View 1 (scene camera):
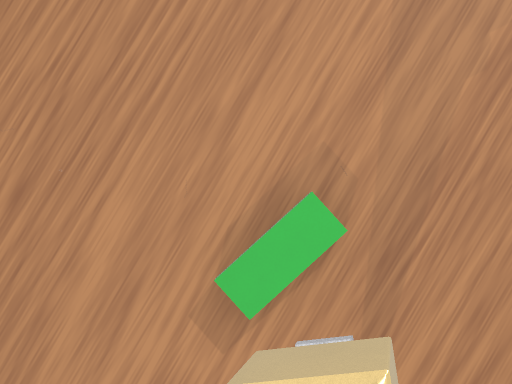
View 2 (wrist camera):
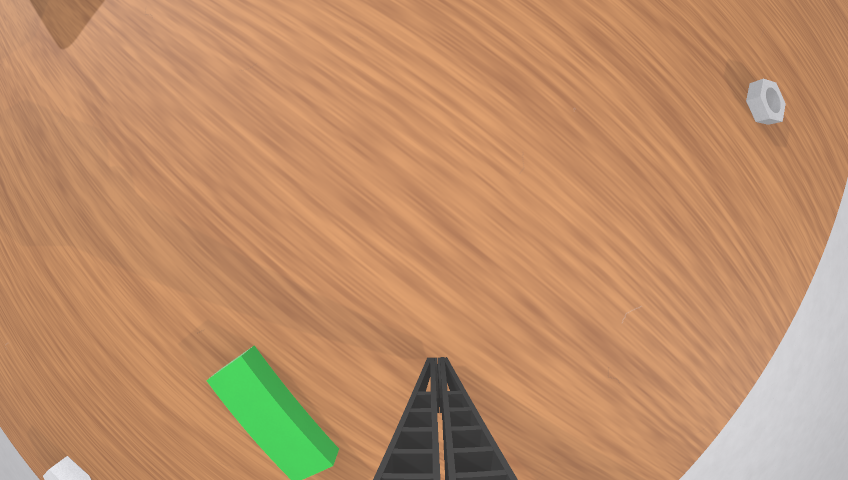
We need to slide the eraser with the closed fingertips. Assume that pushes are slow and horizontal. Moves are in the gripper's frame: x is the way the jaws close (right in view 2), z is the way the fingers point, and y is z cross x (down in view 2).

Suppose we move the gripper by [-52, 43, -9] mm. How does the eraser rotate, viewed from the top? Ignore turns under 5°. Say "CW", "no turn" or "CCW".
CW
